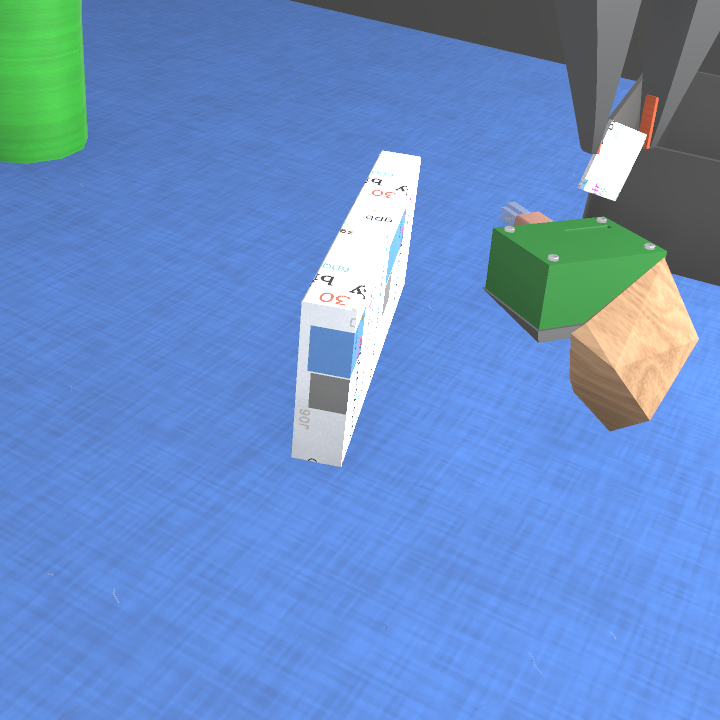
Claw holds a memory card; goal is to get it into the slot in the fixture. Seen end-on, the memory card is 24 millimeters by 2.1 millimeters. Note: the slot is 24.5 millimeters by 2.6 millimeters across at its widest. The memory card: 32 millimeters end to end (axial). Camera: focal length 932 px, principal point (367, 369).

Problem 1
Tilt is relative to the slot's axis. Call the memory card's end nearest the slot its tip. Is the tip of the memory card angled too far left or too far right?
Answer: Too far left
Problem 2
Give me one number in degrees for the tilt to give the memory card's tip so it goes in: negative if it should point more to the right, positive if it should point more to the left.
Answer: -15°
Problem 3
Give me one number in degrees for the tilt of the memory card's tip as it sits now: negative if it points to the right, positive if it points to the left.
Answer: +15°
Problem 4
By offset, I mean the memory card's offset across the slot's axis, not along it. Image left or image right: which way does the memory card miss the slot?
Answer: Image right
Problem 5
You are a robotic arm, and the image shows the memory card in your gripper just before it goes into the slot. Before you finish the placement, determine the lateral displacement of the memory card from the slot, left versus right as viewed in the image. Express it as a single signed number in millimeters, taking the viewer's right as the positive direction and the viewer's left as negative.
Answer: +1.0 mm
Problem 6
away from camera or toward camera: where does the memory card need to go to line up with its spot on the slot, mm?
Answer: away from camera, 4.8 mm
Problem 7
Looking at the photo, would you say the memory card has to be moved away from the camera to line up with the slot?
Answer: Yes
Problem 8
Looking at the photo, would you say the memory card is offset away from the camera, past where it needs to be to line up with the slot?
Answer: No
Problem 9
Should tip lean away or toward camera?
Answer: away
